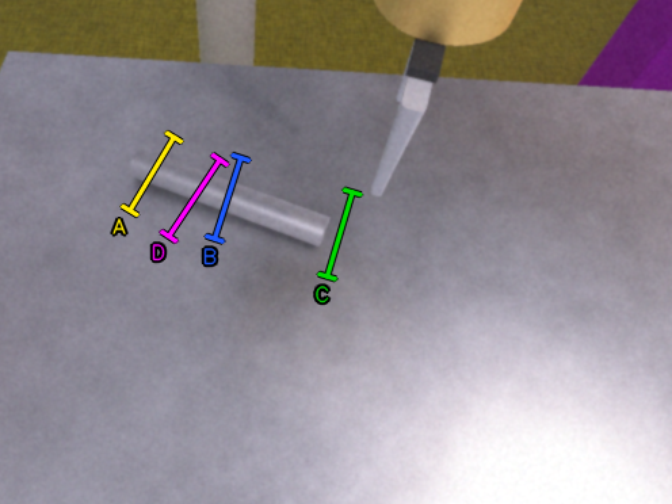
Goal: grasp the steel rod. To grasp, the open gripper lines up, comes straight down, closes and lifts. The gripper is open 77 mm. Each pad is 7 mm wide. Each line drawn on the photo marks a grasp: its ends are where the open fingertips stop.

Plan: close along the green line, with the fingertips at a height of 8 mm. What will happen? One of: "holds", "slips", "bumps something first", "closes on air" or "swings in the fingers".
closes on air
